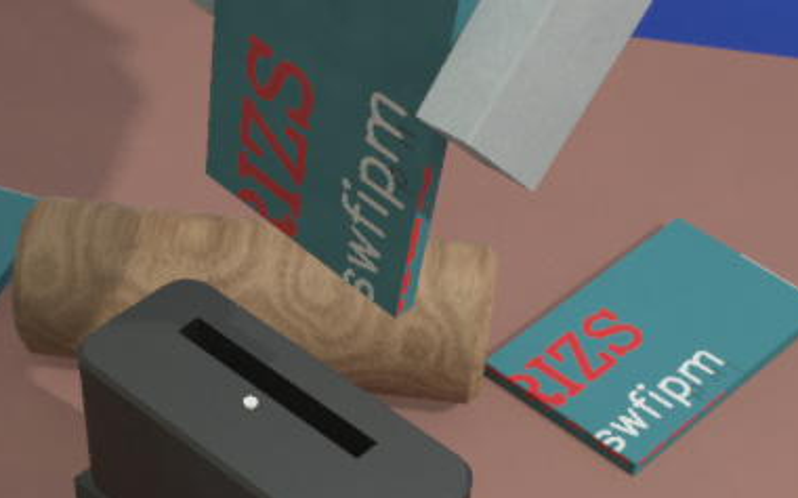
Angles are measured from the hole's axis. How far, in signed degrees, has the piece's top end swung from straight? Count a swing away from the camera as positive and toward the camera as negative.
-5°
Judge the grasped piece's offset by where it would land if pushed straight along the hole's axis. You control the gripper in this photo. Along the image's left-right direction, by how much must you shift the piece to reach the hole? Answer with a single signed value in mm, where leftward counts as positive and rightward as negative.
+3.9 mm
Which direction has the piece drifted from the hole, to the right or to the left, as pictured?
It has drifted to the right.
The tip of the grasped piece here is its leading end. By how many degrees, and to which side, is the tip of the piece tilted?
4° to the left
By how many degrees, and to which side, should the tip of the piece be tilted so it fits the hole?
4° to the right
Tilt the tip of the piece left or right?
Right
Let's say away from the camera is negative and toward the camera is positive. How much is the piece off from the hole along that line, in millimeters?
-4.1 mm
